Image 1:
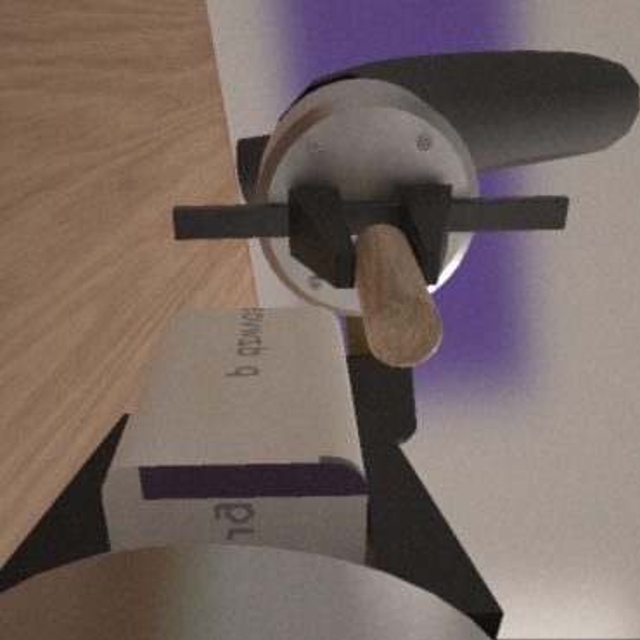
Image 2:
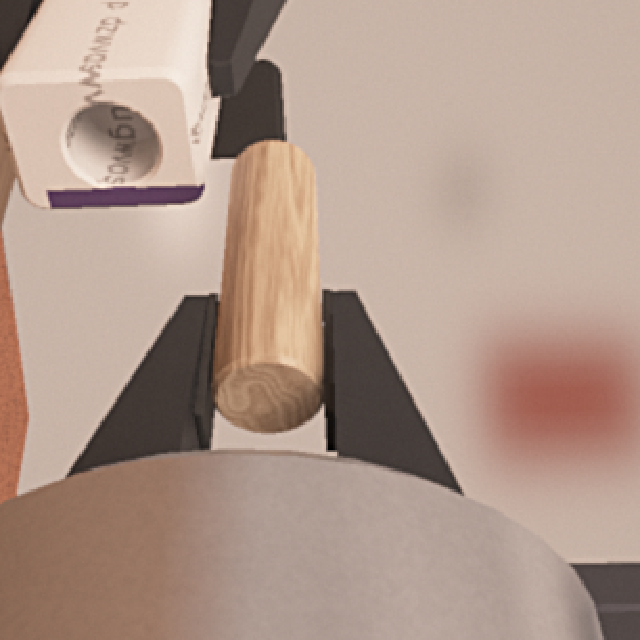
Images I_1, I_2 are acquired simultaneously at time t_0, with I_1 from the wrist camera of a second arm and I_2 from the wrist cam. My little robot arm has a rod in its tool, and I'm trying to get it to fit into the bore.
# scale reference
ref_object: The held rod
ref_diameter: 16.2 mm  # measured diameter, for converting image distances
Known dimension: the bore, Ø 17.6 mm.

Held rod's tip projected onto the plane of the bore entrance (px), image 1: x=405, y=336
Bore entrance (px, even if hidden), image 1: x=263, y=369
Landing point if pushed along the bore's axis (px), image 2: x=273, y=172
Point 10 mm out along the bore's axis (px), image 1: x=264, y=350
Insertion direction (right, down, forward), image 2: [0.00, -0.63, 0.78]
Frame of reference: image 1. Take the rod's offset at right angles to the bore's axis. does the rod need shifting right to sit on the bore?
no
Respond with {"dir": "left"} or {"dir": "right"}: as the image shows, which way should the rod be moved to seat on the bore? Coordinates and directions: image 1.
{"dir": "left"}
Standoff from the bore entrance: 1.3 mm
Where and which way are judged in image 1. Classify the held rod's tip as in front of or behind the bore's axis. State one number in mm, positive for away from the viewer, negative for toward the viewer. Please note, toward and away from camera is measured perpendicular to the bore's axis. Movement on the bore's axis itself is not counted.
-2.9
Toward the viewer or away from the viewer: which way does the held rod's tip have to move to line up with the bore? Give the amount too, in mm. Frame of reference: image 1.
Away, 2.9 mm
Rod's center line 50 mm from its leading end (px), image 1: x=382, y=261
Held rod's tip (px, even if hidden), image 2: x=273, y=175
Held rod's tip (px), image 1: x=405, y=334
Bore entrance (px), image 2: x=111, y=147
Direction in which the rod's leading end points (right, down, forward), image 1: [-0.03, 0.49, -0.87]
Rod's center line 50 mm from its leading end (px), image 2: x=269, y=355
